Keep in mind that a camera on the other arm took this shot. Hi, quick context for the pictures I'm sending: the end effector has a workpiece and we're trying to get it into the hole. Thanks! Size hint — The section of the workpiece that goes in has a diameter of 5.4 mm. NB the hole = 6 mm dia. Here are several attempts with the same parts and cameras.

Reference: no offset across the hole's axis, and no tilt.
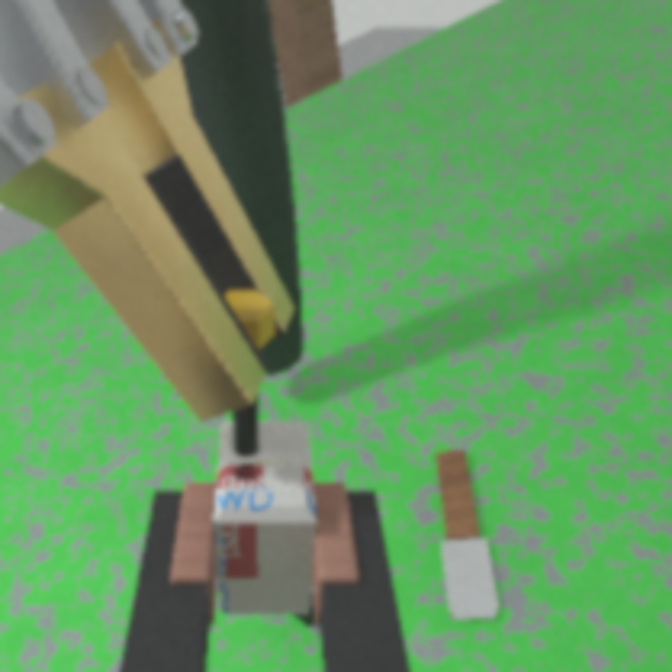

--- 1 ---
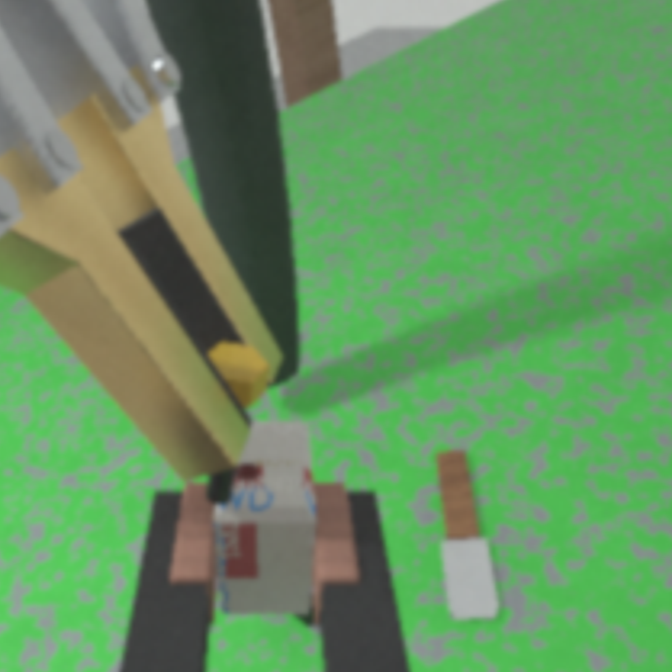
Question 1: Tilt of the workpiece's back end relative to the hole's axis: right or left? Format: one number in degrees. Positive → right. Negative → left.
8.0
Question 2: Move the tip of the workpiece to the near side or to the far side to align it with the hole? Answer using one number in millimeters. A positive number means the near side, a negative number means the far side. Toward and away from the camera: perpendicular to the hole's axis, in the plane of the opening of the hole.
-9.6
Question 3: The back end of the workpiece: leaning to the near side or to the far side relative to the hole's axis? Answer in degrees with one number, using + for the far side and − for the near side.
-2.4
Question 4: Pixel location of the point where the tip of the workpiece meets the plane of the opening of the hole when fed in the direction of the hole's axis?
[219, 504]
